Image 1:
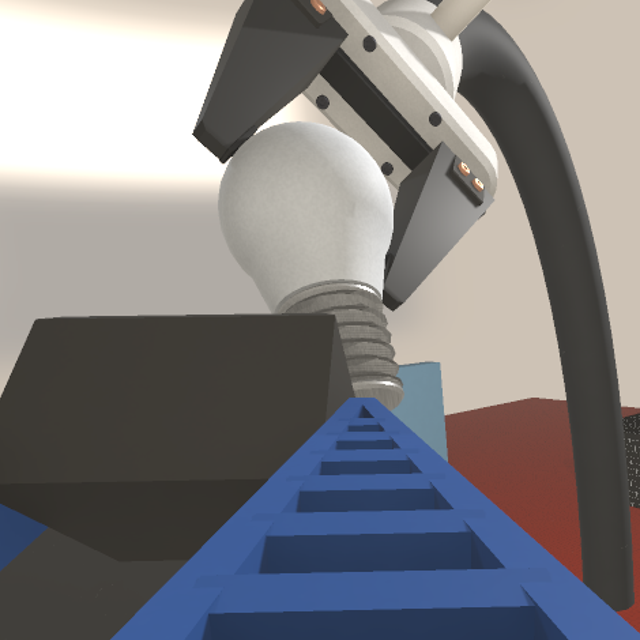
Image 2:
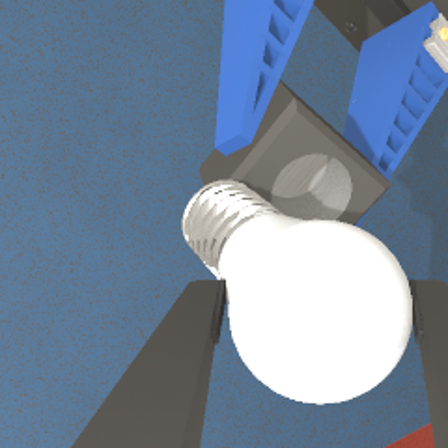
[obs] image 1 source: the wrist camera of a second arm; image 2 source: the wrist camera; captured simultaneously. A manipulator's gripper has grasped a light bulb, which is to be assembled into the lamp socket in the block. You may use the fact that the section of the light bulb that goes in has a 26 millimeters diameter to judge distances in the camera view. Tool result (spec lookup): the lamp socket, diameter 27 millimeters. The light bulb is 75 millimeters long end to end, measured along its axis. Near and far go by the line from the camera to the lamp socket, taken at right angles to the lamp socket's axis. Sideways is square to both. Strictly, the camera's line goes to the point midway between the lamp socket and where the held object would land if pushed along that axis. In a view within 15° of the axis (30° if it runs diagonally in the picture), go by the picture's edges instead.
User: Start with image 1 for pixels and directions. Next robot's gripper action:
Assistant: Swing the light bulb's rear end 16° right and 7° away from the camera, pivoting on its leading end. Move the light bulb 26.3 mm left and 15.7 mm toward the camera. Then slide it straight in.
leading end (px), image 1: (351, 409)
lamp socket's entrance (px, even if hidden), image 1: (222, 370)
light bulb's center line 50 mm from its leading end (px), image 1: (311, 228)
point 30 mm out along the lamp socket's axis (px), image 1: (247, 253)
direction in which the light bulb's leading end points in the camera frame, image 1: [0.25, 0.92, -0.31]
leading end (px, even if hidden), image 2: (219, 218)
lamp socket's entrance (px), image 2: (312, 194)
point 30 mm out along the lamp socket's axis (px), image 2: (342, 240)
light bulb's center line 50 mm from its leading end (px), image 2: (311, 302)
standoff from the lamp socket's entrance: 3.7 mm
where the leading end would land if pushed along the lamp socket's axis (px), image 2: (217, 212)
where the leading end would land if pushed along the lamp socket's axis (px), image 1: (350, 424)
